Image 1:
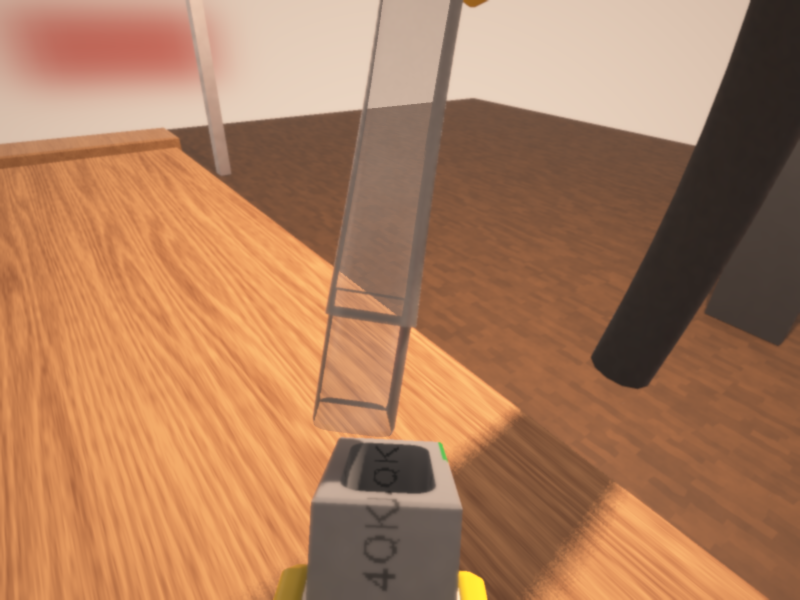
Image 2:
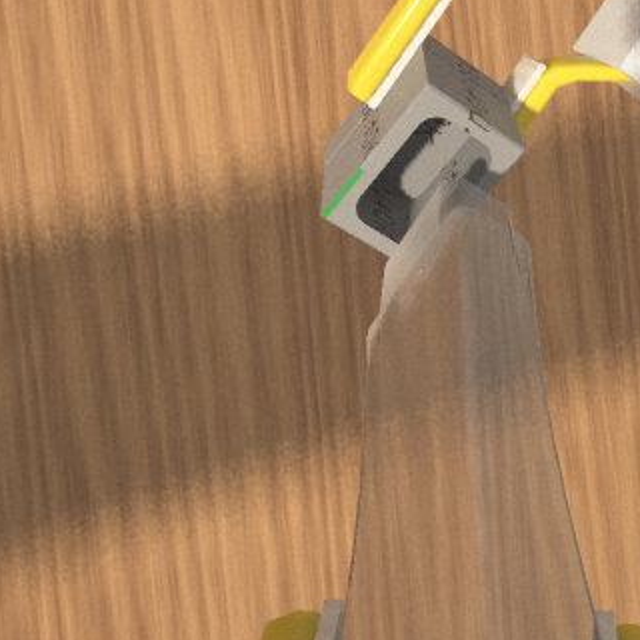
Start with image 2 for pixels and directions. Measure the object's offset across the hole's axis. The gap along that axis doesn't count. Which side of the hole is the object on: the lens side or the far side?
the far side
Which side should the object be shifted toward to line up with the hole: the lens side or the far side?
the lens side
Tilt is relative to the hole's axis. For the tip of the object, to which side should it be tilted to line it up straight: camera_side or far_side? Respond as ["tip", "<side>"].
["tip", "camera_side"]
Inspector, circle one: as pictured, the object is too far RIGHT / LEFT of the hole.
Right
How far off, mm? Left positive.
-2 mm
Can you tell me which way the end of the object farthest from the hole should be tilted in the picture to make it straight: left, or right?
Right
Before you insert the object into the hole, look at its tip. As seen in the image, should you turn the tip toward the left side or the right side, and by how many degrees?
The left side, 3 degrees
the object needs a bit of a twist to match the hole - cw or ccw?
cw
